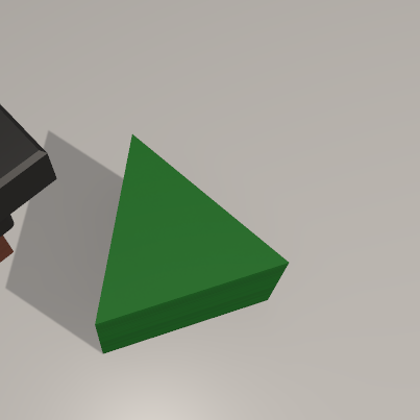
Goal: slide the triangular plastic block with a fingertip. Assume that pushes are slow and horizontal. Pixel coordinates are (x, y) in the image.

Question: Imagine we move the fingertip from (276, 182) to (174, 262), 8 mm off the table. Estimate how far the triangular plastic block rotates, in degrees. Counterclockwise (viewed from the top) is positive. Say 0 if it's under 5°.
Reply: 0
